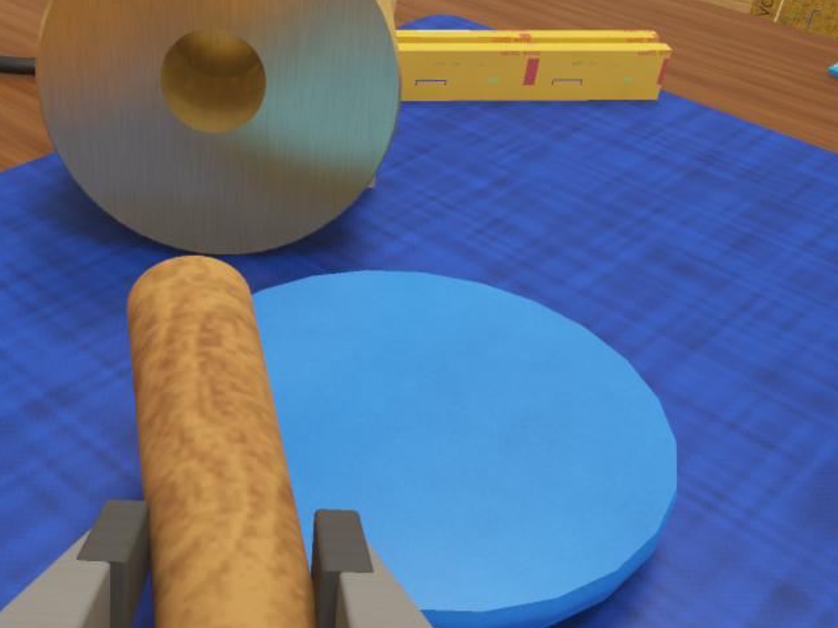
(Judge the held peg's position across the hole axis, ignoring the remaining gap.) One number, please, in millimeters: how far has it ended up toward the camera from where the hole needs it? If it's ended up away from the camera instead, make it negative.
-11.0 mm

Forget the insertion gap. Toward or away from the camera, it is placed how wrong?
Too far away from the camera

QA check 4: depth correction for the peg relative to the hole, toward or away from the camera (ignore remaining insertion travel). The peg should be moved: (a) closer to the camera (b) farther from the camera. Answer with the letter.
a

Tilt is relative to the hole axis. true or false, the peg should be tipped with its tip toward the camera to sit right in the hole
false

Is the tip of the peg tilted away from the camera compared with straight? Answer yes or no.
no

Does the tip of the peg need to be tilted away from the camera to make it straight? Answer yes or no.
yes

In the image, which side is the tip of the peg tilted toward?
Left

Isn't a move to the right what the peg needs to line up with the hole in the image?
No

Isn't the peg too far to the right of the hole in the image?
Yes

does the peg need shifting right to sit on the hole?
no
